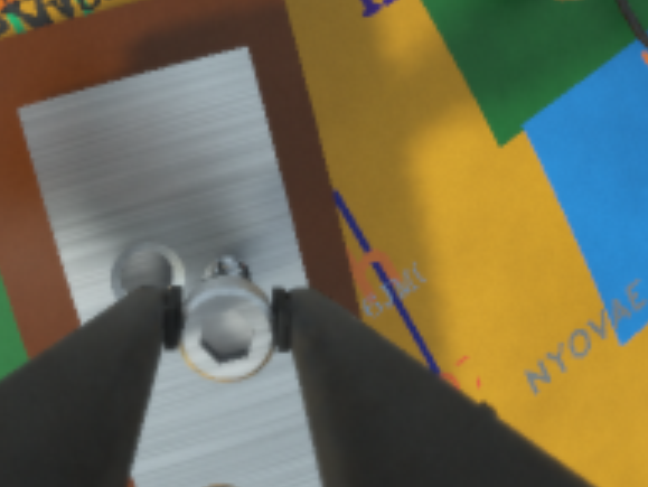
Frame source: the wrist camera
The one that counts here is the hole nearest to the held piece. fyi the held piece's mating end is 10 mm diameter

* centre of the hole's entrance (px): (147, 279)
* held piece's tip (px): (227, 279)
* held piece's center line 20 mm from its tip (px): (227, 304)
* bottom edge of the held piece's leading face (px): (227, 302)
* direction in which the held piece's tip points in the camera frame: [0.03, -0.10, 0.99]
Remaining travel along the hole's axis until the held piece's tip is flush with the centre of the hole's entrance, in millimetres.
Hard to tell when looking along the axis: about 0 to 13 mm. A side view would settle it.
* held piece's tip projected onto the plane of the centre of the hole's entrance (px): (226, 277)
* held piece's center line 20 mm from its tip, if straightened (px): (247, 304)
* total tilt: 10°
